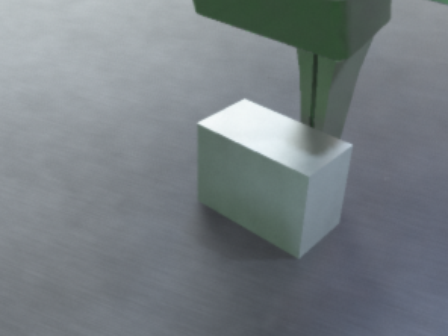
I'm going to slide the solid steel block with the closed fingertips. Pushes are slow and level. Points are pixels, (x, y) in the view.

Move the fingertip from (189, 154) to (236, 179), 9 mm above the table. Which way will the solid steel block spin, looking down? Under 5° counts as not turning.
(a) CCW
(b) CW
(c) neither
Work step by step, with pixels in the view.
In the view, it goes mostly right.
The center of mass is at (270, 174). Projected to the push's height, it's at (268, 196).
The push's line passes through the center of mass.
Pushing right, through the center of mass, slides it with almost no turn.
Answer: c
